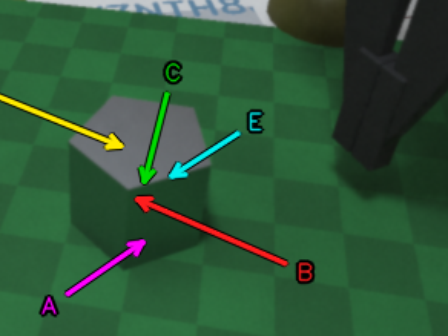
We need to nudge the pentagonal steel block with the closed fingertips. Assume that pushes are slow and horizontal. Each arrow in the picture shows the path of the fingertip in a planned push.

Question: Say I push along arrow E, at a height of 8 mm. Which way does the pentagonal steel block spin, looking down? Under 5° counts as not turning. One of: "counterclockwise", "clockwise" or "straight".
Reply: straight
